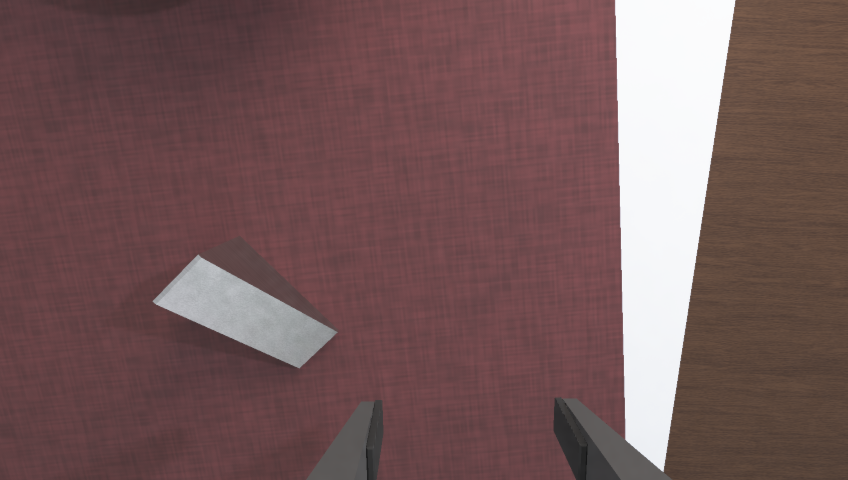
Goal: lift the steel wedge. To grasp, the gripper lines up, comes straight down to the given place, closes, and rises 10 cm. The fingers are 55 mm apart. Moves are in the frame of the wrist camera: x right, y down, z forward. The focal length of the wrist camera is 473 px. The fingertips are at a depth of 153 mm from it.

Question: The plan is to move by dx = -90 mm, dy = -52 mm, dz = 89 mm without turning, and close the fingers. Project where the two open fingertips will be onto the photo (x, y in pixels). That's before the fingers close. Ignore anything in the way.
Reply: (221, 250) and (328, 248)

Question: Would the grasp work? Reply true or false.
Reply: false
